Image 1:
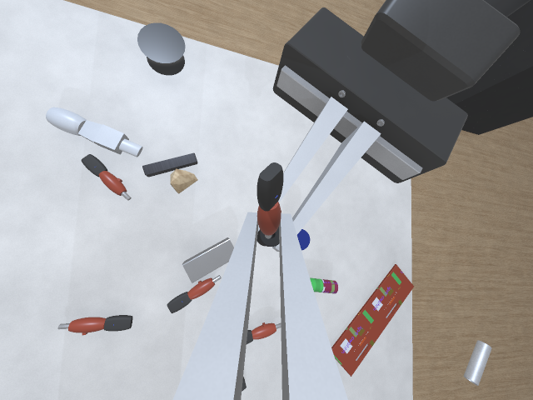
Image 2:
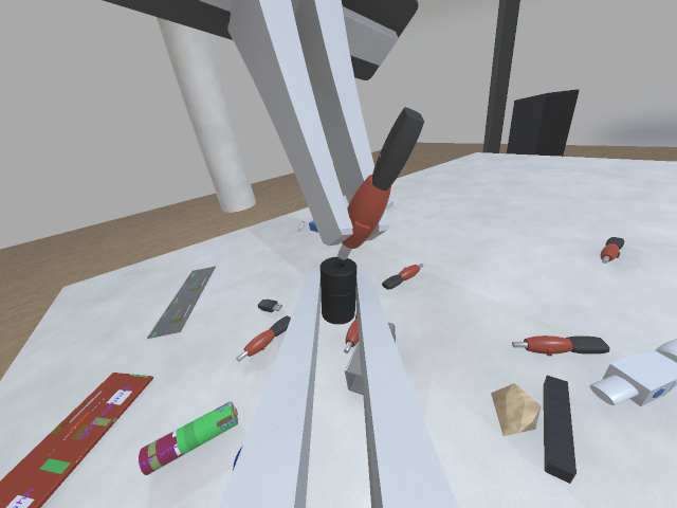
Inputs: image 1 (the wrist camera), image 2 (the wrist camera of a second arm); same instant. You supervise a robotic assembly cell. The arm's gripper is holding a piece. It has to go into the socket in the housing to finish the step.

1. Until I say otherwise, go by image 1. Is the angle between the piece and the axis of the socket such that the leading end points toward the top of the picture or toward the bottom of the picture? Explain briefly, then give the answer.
Leading end at x=268, y=235
50 mm back along its center line: x=270, y=177
If it were straight, that would be at x=290, y=229
The difference has a component of 54.0 px toward the top of the picture
At about 2.75 px/mm, that's 54.0 / 2.75 = 19.6 mm
Its back end leans asin(19.6 / 50) = 23° that way, so its leading end points toward the bottom of the picture
Final answer: Down
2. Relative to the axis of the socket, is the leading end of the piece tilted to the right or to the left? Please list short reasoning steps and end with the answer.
Leading end at x=268, y=235
50 mm back along its center line: x=270, y=177
If it were straight, that would be at x=290, y=229
The difference has a component of 16.9 px to the left
At about 2.75 px/mm, that's 16.9 / 2.75 = 6.1 mm
Its back end leans asin(6.1 / 50) = 7° that way, so its leading end points to the right
Final answer: Right
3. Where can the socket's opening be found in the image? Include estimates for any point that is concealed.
x=271, y=234
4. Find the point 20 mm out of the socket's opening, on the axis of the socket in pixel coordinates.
x=278, y=232
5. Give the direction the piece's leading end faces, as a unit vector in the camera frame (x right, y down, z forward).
[-0.01, 0.58, 0.82]
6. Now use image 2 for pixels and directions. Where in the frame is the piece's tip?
x=342, y=256
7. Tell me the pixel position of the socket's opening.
x=338, y=265
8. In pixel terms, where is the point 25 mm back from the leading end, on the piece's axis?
x=368, y=203
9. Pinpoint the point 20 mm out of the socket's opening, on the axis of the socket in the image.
x=338, y=215
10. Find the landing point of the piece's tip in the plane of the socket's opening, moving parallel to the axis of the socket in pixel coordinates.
x=342, y=262
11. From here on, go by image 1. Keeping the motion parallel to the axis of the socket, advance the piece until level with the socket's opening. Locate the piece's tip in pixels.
x=267, y=235
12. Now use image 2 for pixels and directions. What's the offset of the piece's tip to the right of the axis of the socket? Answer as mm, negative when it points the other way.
+1.4
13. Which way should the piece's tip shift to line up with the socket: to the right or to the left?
Left
